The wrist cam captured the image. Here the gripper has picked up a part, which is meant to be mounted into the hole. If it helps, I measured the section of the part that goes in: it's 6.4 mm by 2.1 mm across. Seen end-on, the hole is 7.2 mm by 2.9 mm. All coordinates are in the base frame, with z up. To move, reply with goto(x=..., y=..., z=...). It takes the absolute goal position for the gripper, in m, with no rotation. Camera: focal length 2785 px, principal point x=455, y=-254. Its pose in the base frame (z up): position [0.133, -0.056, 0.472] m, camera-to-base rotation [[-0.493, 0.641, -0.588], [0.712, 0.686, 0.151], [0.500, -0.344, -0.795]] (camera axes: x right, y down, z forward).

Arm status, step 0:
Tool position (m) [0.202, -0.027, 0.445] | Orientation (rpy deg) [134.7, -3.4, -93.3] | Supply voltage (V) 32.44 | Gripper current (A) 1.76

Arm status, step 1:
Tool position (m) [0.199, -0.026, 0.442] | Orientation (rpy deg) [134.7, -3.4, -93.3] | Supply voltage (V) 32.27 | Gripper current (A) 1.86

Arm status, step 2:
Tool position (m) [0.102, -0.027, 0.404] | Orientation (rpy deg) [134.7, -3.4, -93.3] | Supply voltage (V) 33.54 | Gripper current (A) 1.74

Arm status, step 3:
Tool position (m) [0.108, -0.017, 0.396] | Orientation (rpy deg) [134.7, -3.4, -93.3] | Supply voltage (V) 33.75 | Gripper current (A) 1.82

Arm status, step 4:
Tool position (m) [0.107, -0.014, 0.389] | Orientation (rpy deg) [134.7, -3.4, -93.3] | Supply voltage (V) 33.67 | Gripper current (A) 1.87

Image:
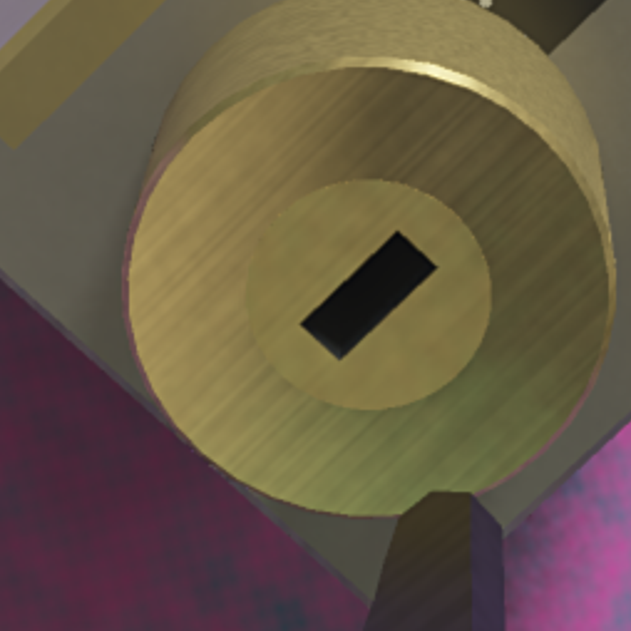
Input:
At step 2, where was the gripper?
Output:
[0.102, -0.027, 0.404]
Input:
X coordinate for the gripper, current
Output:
0.107
